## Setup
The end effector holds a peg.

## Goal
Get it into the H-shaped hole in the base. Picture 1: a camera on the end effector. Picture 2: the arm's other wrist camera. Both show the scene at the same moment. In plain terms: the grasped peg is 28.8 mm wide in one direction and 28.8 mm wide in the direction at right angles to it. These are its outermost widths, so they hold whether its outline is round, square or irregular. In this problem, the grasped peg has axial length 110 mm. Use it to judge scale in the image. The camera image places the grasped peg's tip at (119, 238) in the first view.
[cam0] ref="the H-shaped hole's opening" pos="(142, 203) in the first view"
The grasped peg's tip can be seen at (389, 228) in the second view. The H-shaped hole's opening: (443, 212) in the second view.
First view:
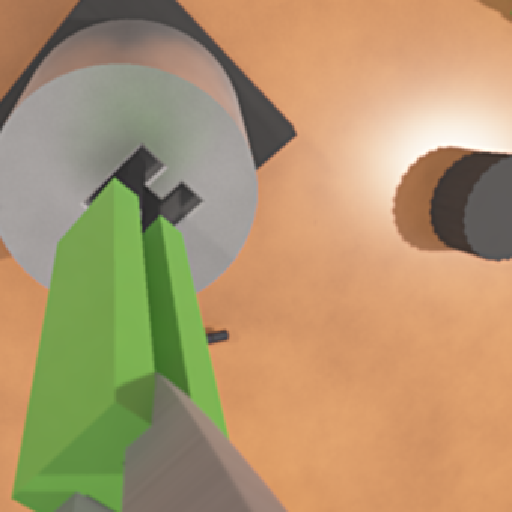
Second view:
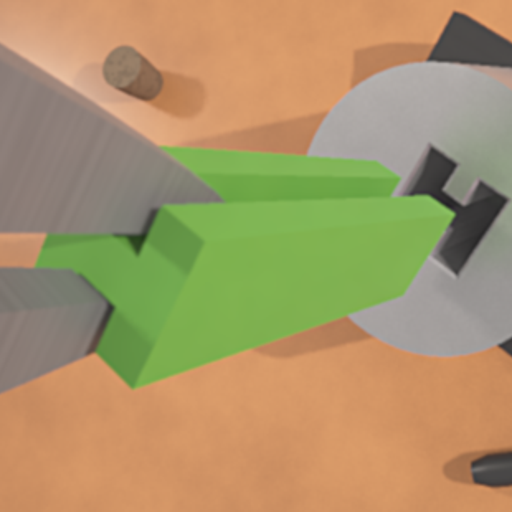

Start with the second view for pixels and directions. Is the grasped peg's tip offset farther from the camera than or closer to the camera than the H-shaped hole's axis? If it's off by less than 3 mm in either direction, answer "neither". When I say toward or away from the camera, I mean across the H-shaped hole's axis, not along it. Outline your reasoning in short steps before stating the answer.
The second view: tip at (389, 228), H-shaped hole at (443, 212)
The first view: tip at (119, 238), H-shaped hole at (142, 203)
Let g be the gap along the axis, d the offset away from the second view's camera, and s the offset downward in the second view
s ≈ -0.7 mm
In the second view it looks 16.0 mm out along the axis: 0.41 g + 0.91 d = 16.0
In the first view it looks -6.7 mm across the axis (right is positive): -0.97 d + 0.24 s = -6.7
Solving: g = 24.1 mm, d = 6.7 mm
Final answer: Farther

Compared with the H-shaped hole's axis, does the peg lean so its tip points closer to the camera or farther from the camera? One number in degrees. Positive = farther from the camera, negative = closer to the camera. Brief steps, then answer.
Tip at (389, 228)
50 mm back along its center line: (302, 239)
If it were straight, that would be at (293, 262)
The difference has a component of 15.2 px closer to the camera
At about 3.42 px/mm, that's 15.2 / 3.42 = 4.4 mm
Its rear end leans asin(4.4 / 50) = 5° that way, so its tip points farther from the camera
Final answer: 5

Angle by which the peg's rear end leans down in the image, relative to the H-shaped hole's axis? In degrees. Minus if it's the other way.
-5

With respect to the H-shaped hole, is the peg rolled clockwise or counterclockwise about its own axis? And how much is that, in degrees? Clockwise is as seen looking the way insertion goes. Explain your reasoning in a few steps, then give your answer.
Across its tip, its midline runs from (366, 267) to (414, 186)
Matched to the H-shaped hole, that would run from (364, 266) to (416, 187)
So it's rolled about 2° counterclockwise
Final answer: Counterclockwise, 2°
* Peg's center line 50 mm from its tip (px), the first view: (121, 317)
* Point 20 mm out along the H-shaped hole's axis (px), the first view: (140, 231)
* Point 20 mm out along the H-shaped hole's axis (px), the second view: (416, 221)
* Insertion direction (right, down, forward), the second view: [0.55, -0.20, 0.81]
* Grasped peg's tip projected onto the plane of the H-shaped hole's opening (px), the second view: (424, 216)
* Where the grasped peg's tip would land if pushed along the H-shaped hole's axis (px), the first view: (123, 204)

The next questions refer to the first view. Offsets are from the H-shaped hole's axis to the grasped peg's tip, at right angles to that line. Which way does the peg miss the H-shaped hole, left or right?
left

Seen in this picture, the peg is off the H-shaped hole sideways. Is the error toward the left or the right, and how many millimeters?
Toward the left, 6.6 mm
